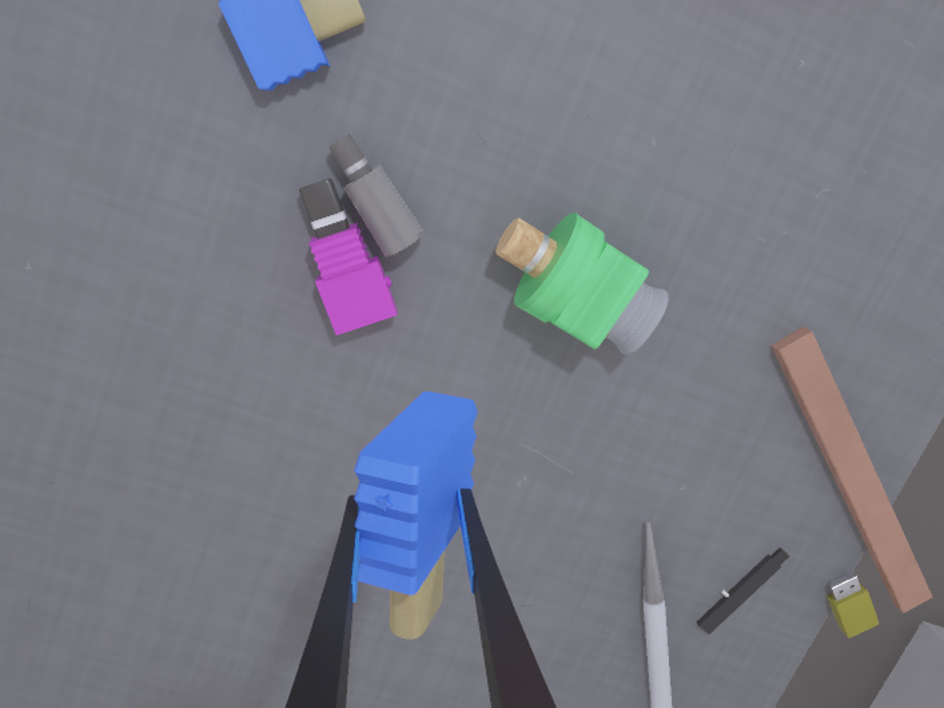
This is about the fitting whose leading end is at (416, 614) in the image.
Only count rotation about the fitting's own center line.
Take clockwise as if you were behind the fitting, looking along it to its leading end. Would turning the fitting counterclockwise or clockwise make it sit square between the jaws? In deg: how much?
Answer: counterclockwise, 24.9 deg
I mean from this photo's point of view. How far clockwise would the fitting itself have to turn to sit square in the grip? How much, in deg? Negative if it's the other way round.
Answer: -24.9
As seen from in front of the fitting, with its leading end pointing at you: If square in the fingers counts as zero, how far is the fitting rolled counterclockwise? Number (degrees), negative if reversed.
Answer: +24.9
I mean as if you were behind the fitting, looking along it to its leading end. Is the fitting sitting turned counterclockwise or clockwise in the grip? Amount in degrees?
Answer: clockwise, 24.9 deg
